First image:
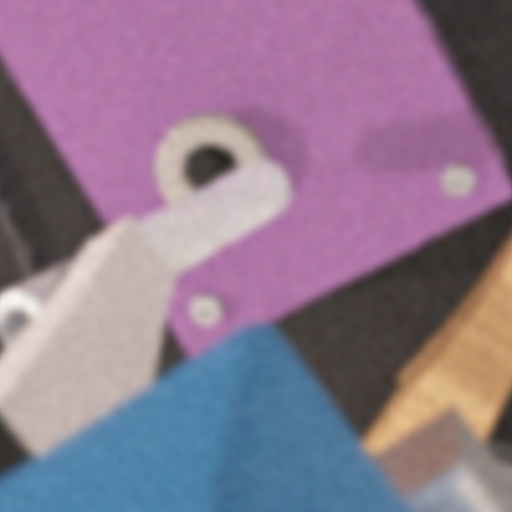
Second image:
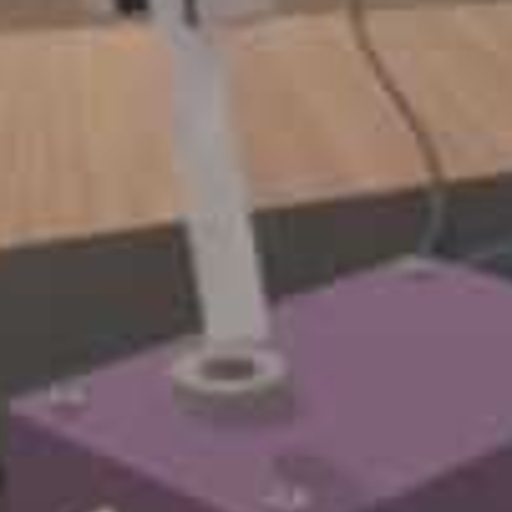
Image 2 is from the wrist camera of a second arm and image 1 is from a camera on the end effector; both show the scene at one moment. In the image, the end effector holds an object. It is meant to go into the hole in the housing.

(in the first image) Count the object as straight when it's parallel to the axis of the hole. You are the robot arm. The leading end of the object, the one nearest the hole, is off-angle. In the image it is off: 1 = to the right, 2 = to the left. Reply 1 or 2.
1
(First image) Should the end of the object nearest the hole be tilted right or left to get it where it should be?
left
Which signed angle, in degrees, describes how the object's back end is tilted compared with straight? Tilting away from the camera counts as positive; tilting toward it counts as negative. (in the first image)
+10.7°
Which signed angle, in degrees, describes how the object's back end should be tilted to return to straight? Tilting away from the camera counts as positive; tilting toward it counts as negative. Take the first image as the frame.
-10.7°
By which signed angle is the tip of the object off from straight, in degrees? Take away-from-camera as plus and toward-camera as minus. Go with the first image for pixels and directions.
-10.7°
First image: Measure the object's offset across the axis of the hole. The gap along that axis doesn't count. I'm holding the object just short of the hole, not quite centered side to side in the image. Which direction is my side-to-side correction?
Leftward.
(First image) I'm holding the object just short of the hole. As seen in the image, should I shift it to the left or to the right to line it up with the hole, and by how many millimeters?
To the left, 7 mm
